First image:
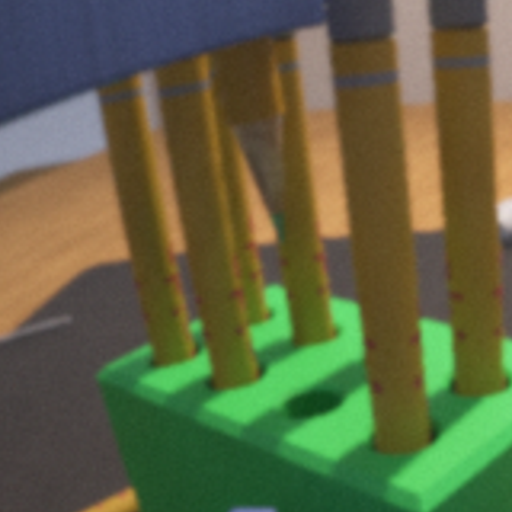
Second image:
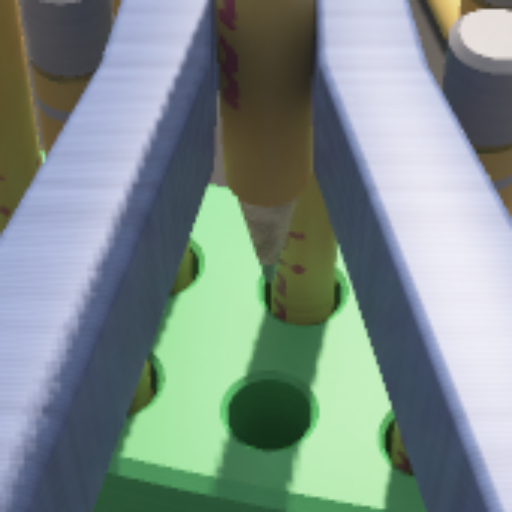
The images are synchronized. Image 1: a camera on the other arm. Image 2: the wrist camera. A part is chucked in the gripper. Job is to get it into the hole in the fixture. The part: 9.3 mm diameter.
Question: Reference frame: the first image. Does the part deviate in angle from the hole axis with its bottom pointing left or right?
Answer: right

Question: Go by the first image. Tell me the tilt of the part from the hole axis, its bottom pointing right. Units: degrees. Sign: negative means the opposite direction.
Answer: +3.9

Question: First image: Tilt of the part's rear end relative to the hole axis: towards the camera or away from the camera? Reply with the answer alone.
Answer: towards

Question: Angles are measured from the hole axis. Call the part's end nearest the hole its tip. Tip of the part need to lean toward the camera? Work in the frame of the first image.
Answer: Yes
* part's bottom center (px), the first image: (282, 242)
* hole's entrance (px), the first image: (310, 400)
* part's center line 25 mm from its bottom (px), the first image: (250, 96)
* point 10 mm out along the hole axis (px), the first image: (302, 350)
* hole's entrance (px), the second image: (269, 410)
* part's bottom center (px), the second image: (269, 280)
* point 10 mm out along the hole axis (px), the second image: (270, 370)
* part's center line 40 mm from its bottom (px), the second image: (265, 57)
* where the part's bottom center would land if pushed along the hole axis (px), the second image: (267, 412)
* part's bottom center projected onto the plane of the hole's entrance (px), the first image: (308, 401)
